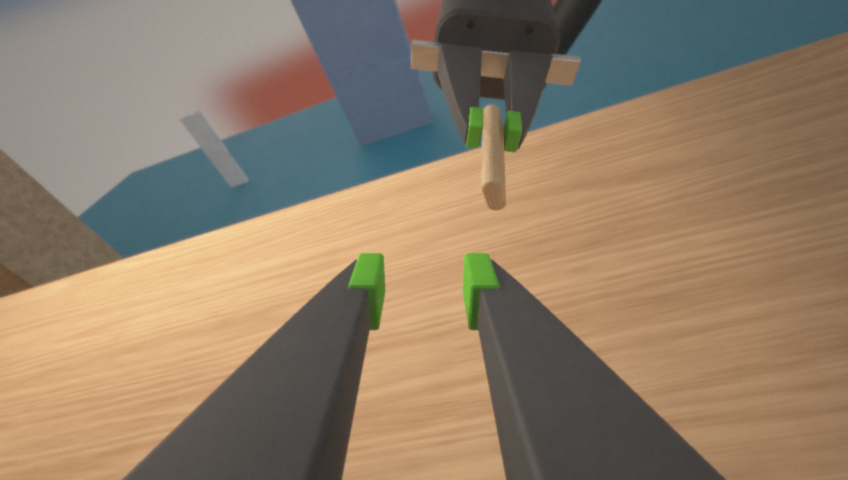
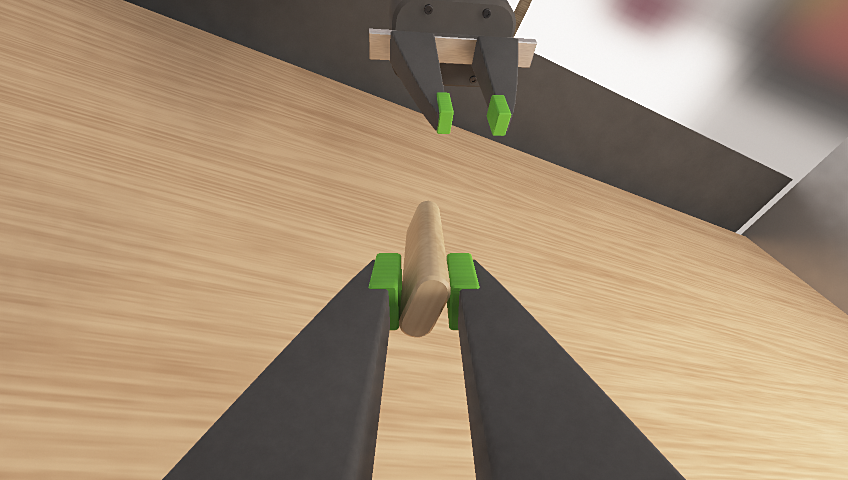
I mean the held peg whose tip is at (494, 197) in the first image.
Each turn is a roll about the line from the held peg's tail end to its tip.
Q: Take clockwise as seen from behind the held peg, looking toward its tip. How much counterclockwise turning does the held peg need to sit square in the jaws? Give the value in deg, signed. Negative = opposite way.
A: +23

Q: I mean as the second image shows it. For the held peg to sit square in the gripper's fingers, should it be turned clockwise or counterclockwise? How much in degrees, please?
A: Counterclockwise, 23°
